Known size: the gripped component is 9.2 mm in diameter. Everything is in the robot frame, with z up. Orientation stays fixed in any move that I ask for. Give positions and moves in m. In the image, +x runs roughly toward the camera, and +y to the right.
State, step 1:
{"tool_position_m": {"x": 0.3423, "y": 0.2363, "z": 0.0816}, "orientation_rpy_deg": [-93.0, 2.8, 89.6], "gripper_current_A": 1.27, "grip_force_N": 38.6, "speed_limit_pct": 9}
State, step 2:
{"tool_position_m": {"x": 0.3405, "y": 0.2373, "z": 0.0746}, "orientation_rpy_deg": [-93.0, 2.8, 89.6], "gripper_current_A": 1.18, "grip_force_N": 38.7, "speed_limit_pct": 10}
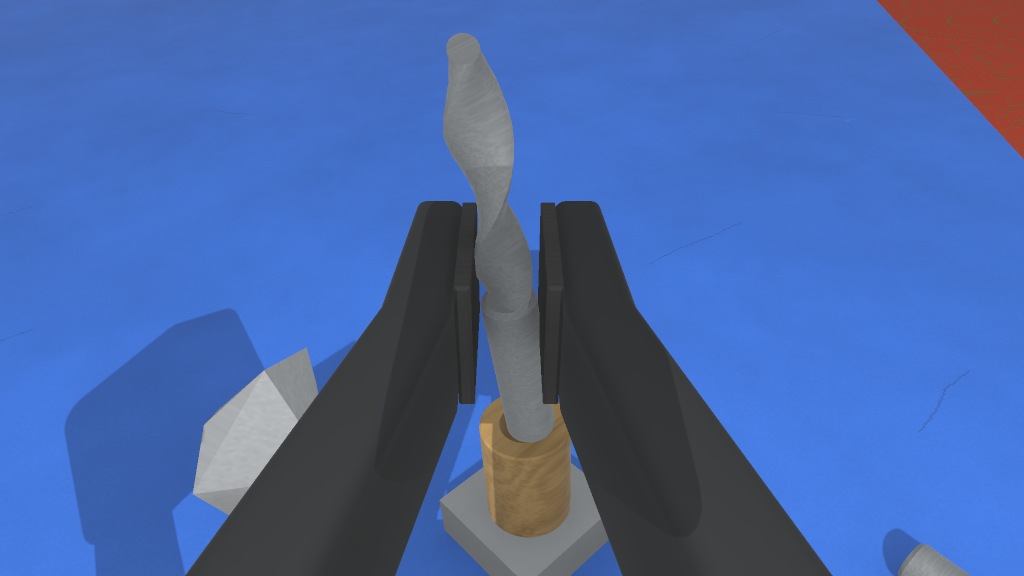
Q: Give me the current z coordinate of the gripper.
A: 0.0746
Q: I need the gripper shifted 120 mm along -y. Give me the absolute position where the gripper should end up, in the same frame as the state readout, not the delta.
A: {"x": 0.3405, "y": 0.1173, "z": 0.0746}
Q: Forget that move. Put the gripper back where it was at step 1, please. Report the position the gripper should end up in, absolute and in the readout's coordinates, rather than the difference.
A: {"x": 0.3423, "y": 0.2363, "z": 0.0816}
